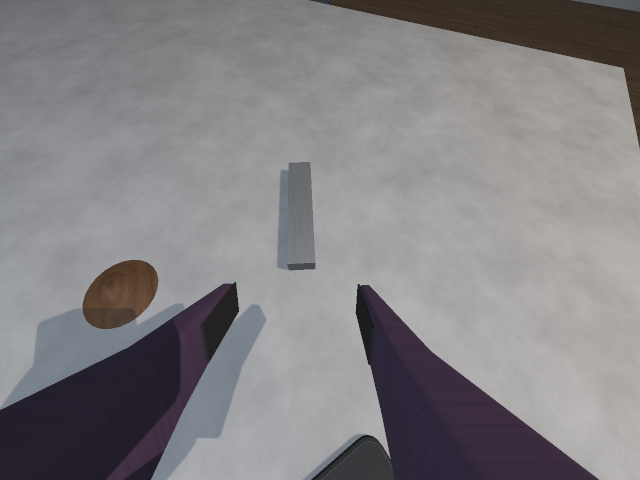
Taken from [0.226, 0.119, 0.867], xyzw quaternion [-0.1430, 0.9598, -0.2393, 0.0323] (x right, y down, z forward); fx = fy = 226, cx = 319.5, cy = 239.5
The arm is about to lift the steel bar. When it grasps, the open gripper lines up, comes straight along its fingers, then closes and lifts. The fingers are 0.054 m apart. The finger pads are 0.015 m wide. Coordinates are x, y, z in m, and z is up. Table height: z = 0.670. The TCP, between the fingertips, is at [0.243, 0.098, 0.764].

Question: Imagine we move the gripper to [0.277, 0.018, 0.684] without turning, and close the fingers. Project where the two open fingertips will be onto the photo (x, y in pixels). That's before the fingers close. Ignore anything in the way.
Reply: [269, 226] and [326, 227]

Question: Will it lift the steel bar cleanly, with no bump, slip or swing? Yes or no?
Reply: Yes
